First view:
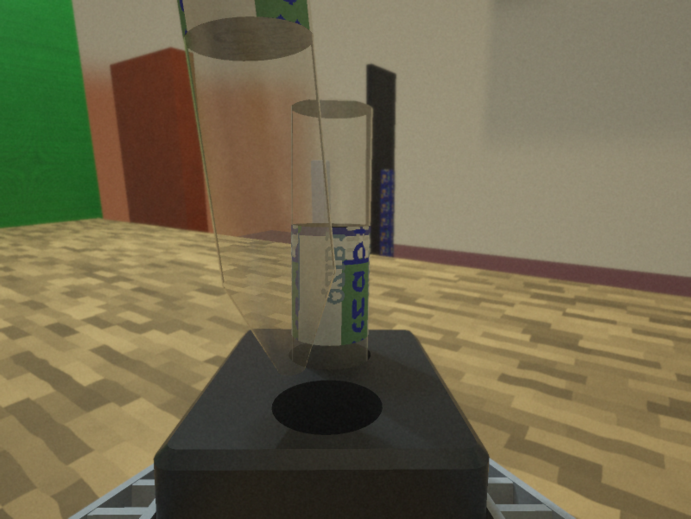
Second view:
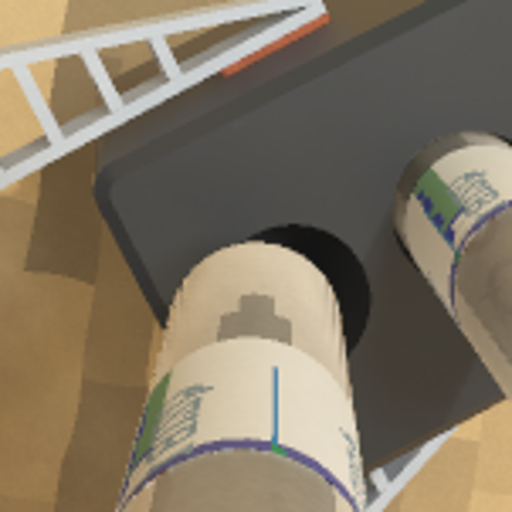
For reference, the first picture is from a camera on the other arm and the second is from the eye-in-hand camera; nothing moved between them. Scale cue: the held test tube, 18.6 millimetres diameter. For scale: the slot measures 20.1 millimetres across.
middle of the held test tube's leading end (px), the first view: (292, 369)
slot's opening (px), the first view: (327, 403)
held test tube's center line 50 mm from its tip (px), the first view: (252, 59)
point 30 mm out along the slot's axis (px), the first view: (328, 239)
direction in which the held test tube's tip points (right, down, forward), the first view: [0.09, 0.98, 0.20]
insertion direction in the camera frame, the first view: [-0.01, 0.99, 0.12]
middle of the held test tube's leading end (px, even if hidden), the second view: (257, 289)
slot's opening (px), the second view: (290, 303)
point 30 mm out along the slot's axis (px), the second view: (324, 396)
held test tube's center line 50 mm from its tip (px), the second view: (248, 437)
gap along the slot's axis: 8 mm
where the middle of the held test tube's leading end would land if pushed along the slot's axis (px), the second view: (251, 269)
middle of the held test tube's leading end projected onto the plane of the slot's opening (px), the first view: (292, 410)
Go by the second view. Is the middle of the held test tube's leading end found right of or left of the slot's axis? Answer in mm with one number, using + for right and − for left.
-3
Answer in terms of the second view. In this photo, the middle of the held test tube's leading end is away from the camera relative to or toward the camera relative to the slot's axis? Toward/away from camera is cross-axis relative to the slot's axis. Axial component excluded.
toward
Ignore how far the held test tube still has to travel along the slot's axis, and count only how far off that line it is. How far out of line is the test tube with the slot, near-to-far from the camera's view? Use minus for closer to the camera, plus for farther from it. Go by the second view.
-6 mm
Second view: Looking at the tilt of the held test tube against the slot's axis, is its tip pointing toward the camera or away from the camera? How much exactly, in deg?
away, 5 degrees
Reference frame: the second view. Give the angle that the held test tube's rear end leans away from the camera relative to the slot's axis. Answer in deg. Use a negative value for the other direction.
-5
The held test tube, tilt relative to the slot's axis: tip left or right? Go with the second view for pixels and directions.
right
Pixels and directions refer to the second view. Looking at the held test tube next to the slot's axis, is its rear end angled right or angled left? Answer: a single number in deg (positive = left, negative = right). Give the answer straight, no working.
5
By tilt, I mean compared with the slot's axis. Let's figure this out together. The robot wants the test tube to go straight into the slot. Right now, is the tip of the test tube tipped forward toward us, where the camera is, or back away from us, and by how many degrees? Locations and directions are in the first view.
Back away from us, 4 degrees.
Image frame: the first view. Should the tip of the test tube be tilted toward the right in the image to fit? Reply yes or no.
no
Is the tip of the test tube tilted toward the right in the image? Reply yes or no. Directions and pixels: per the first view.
yes
